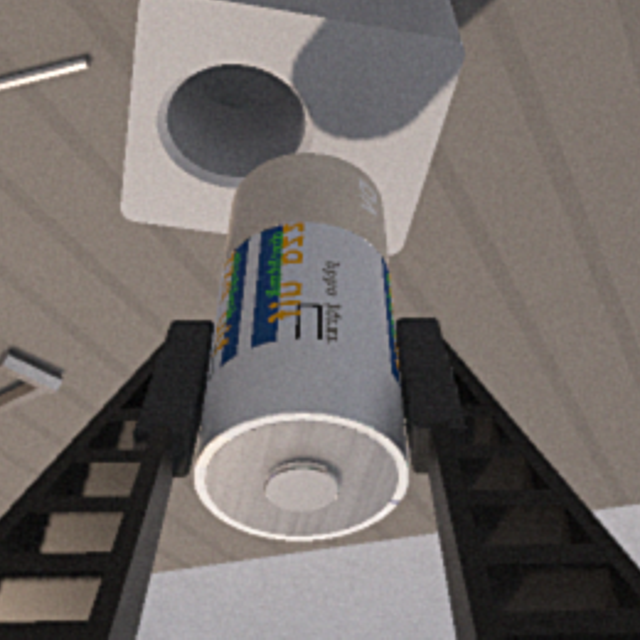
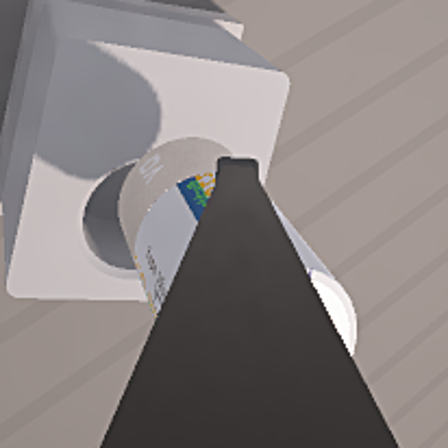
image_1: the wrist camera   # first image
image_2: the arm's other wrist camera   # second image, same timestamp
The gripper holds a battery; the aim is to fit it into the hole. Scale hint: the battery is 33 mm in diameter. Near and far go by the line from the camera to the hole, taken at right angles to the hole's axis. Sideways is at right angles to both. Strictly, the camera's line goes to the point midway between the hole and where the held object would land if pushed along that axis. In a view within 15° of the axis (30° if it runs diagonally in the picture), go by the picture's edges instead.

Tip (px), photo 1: [307, 212]
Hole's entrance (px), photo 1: [235, 127]
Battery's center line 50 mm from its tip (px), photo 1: [303, 418]
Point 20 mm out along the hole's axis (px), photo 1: [227, 181]
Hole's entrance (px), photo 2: [143, 219]
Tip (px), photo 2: [184, 198]
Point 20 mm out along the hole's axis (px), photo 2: [159, 255]
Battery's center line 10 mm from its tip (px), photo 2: [194, 217]
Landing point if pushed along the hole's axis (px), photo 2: [162, 160]
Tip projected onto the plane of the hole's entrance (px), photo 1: [309, 143]

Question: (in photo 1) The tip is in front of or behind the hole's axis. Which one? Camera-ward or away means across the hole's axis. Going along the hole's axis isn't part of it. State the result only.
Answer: Behind

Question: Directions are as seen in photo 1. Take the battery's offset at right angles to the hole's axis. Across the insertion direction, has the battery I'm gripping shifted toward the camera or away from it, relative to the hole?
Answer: It has shifted away from the camera.

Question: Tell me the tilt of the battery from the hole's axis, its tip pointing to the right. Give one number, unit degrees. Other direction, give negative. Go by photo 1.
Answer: 0
